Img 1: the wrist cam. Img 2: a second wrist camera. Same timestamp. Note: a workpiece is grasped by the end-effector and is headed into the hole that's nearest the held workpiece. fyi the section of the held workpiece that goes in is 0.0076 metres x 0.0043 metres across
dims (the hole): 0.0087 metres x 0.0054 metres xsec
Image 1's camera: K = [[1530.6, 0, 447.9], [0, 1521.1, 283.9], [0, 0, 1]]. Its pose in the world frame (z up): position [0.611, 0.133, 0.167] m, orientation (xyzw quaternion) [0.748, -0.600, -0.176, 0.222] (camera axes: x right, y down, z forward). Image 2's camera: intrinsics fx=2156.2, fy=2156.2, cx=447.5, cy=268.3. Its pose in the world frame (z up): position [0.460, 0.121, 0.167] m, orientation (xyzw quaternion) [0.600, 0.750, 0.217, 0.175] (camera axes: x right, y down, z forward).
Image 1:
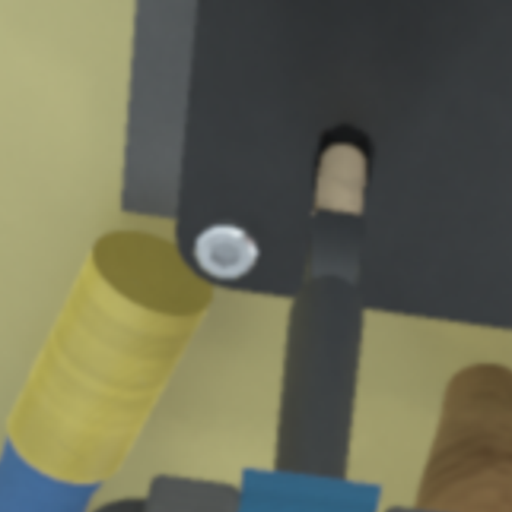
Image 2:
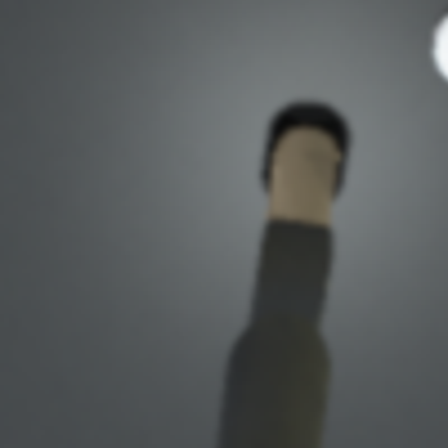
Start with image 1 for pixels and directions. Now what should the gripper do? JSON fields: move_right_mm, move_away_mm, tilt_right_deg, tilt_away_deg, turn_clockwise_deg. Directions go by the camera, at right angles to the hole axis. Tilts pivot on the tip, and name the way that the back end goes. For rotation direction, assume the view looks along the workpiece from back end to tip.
{"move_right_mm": 0.0, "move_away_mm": 0.0, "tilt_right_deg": 0, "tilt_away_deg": 0, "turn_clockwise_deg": 0}
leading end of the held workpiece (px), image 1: (340, 177)
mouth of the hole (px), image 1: (342, 165)
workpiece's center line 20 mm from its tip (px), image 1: (329, 287)
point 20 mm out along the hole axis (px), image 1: (330, 271)
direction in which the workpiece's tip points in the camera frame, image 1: [-0.01, -0.55, 0.84]
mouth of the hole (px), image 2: (305, 157)
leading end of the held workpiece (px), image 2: (304, 172)
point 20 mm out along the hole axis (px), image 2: (287, 309)
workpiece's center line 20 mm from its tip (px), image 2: (284, 328)
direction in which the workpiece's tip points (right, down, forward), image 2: [0.01, -0.53, 0.85]
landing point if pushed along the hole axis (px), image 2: (305, 156)
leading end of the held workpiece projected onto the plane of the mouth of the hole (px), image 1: (342, 165)
